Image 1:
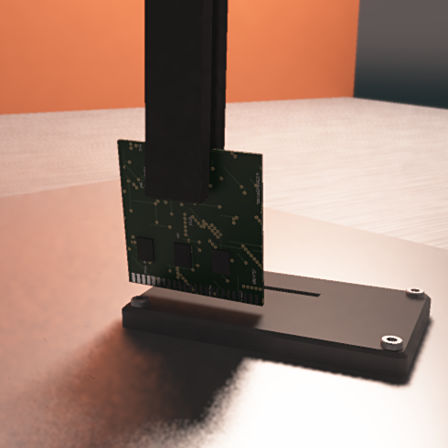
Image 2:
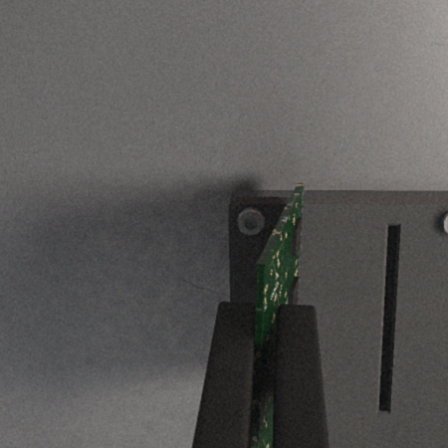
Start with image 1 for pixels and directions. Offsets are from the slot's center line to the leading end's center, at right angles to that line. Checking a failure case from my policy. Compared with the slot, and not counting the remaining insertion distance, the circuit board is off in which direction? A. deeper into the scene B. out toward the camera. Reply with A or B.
B
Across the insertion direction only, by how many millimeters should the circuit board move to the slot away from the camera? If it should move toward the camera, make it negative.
+17.4 mm
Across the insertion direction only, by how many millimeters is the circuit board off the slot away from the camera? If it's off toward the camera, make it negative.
-17.4 mm
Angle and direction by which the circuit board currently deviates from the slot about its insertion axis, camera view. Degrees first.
2° clockwise
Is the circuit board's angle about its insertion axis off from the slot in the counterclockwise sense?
No.
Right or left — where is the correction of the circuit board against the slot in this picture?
Right
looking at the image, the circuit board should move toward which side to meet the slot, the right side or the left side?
the right side
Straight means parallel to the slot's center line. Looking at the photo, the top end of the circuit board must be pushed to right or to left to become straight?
right
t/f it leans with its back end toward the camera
true
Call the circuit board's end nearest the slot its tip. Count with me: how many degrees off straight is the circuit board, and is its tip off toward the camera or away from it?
8 degrees, away from the camera.
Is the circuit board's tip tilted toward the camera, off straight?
No.
